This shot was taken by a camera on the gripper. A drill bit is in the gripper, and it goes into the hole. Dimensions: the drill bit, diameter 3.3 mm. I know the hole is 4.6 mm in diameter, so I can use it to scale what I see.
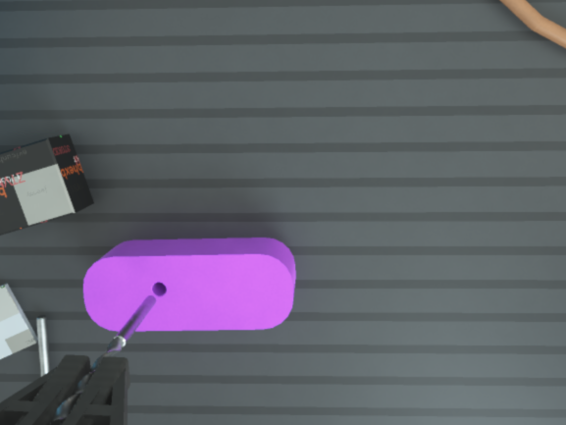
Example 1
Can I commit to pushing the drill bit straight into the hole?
Yes. It's lined up and straight, so guide it straight in.
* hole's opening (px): (158, 289)
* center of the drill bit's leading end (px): (151, 300)
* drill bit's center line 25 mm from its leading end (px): (118, 342)
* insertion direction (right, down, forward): [0.03, -0.13, 0.99]
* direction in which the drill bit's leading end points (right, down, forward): [0.03, -0.13, 0.99]
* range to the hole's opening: 17.1 cm
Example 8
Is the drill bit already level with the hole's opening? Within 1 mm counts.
no
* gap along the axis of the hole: 7 mm
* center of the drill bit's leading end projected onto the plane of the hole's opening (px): (158, 290)
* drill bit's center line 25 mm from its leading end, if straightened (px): (118, 342)
